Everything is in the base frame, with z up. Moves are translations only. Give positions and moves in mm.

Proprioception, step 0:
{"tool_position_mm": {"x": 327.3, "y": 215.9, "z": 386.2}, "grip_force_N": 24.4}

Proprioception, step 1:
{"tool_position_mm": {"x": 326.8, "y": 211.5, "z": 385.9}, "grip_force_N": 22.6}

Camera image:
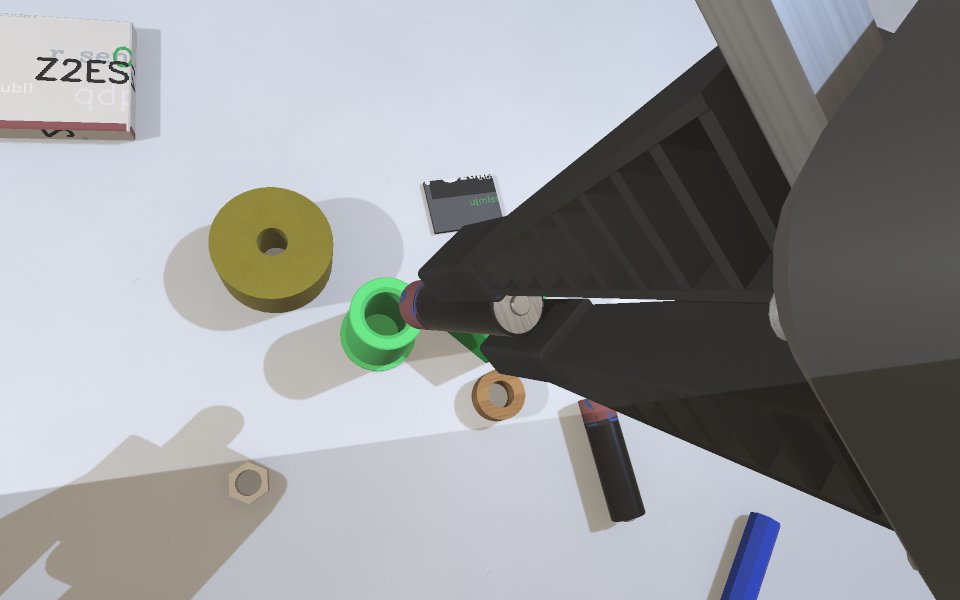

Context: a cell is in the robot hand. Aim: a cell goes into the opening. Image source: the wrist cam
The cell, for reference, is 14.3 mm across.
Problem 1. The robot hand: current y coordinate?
211.5 mm

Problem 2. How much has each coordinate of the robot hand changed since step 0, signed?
{"x": -0.5, "y": -4.4, "z": -0.3}

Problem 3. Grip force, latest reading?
22.6 N
